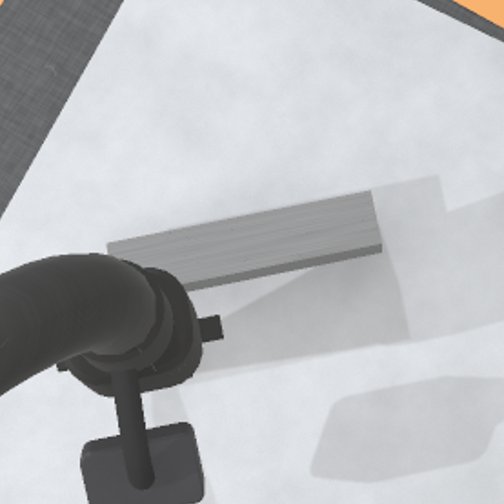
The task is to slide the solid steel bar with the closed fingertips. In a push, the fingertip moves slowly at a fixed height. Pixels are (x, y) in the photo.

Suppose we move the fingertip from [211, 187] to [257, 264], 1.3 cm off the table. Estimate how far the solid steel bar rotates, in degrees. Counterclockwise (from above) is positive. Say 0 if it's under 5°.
0
